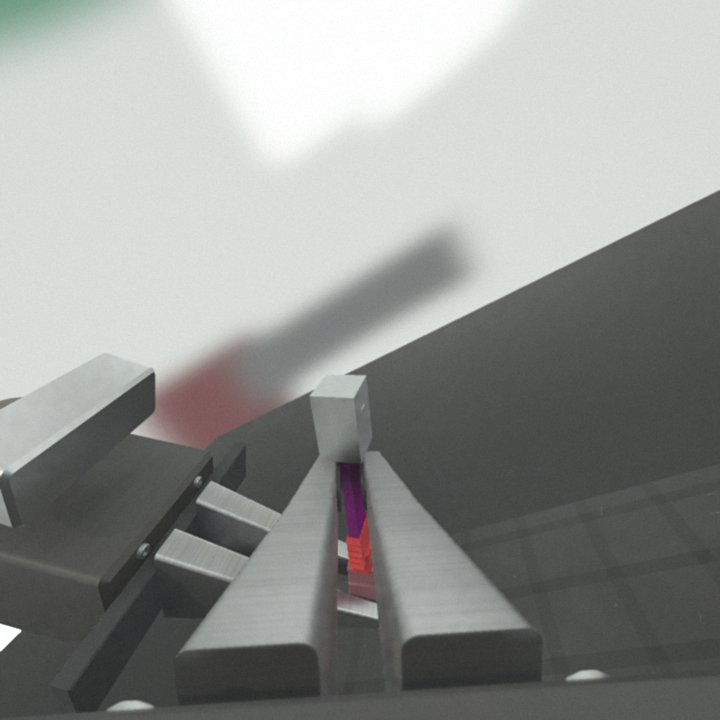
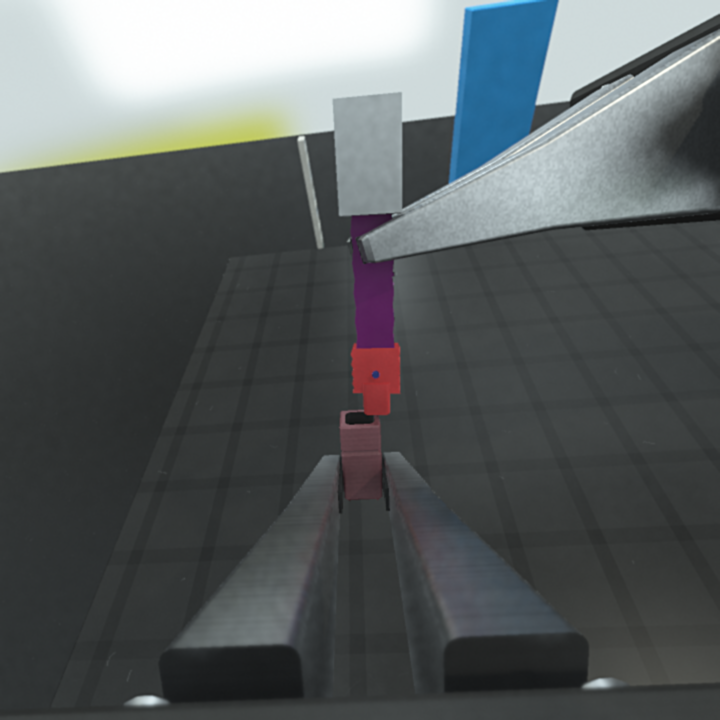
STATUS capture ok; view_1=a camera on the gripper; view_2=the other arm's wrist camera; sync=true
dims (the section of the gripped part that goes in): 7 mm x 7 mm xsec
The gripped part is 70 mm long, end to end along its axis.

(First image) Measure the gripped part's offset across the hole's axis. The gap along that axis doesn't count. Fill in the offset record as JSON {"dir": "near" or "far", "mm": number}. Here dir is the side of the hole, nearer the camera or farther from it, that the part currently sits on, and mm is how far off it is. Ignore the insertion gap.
{"dir": "near", "mm": 5}
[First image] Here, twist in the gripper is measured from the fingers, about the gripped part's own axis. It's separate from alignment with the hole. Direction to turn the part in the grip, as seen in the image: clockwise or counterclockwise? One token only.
counterclockwise
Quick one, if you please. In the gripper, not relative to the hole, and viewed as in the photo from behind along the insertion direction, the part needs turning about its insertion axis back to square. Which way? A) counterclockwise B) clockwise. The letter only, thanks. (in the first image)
A
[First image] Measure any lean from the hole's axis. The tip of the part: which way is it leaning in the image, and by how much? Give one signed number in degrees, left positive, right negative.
-4°
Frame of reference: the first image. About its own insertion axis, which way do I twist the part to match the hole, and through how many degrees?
Counterclockwise, through 7 degrees.
